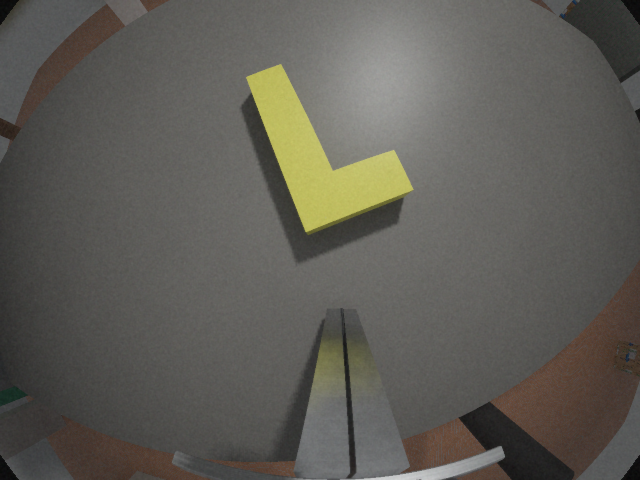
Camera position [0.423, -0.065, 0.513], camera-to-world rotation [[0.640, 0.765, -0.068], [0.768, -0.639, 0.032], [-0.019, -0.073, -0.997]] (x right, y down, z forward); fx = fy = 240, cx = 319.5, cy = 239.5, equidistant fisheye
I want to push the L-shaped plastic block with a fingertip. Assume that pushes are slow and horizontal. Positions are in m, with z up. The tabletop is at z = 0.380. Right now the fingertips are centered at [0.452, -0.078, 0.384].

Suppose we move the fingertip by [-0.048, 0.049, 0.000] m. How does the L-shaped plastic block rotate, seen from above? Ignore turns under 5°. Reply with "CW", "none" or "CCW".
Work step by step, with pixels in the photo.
The push goes from [340, 313] to [351, 190].
In the photo, it goes mostly up.
The center of mass is at [310, 148].
The push's line passes right of the center of mass.
Pushing up, right of the center of mass, turns it counterclockwise.
Answer: CCW

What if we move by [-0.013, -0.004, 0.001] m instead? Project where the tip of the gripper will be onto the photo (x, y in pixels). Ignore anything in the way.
[319, 301]

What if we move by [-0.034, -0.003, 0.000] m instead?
[295, 270]
